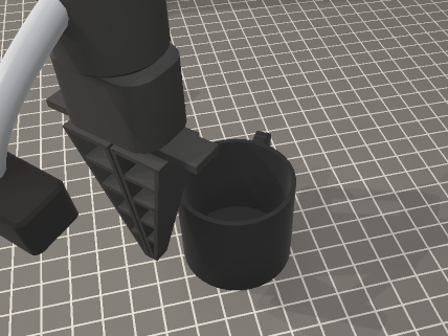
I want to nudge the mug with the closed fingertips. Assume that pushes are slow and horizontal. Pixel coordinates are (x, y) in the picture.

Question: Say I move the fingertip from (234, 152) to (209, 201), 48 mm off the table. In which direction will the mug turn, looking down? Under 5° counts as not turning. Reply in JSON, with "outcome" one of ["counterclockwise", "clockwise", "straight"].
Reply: {"outcome": "counterclockwise"}
